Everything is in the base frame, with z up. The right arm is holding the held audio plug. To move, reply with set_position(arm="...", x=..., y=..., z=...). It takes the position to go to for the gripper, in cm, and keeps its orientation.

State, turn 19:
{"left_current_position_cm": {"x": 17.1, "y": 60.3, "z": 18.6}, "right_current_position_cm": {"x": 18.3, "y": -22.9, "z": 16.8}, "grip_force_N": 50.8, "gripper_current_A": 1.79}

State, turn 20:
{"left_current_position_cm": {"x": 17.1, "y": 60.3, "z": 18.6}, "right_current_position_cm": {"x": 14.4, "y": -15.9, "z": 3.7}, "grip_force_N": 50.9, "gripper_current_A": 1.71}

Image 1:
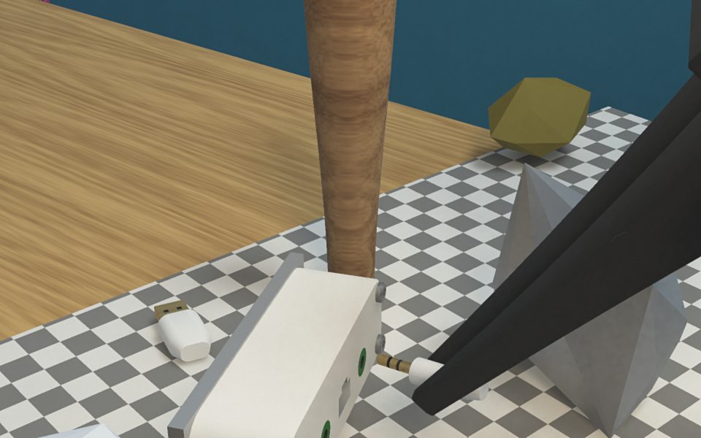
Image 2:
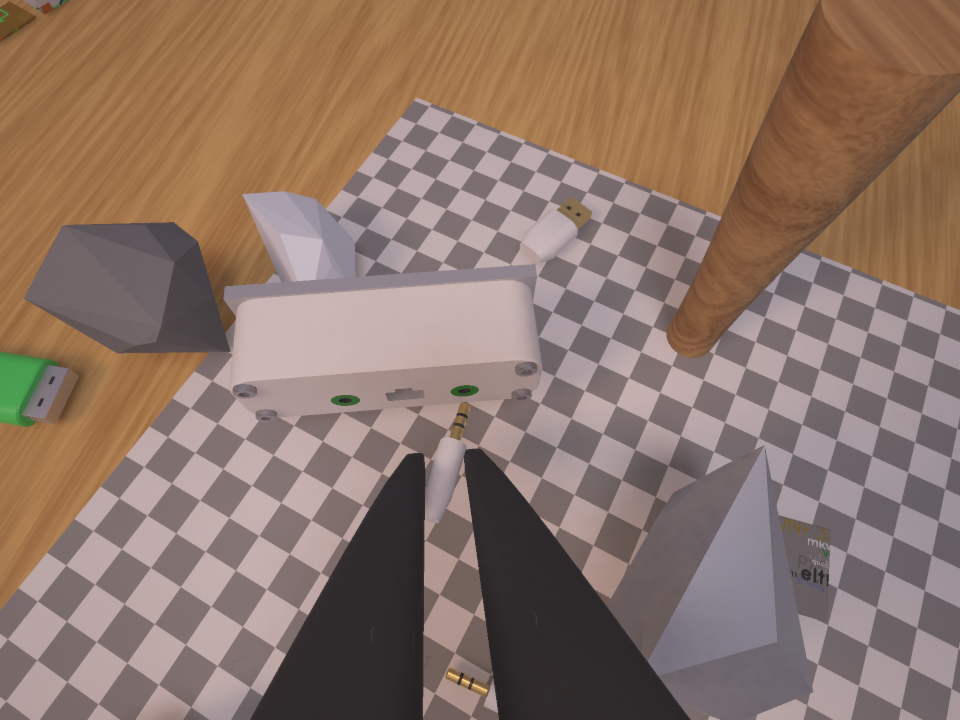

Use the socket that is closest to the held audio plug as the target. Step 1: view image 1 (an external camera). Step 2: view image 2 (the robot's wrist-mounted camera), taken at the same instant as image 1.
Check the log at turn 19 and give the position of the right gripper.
{"x": 18.3, "y": -22.9, "z": 16.8}
